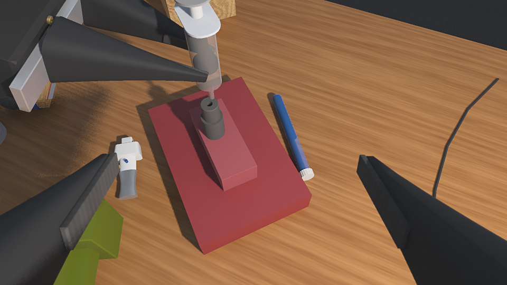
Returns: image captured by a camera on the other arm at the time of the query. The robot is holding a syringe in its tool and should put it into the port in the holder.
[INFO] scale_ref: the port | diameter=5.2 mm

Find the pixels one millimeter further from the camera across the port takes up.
1.0

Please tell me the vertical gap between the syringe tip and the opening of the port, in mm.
7

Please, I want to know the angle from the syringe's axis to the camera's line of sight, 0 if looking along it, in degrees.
39.5

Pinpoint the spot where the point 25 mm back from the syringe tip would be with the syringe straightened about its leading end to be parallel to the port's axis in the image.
(207, 75)

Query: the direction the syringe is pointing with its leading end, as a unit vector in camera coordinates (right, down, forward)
[0.00, 0.53, 0.85]

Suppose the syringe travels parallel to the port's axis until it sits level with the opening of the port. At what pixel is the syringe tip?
(212, 103)

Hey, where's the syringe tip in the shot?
(211, 97)

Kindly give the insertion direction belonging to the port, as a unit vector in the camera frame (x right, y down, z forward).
[0.00, 0.53, 0.85]

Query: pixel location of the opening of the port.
(209, 103)

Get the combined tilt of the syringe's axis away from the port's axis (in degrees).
0.0
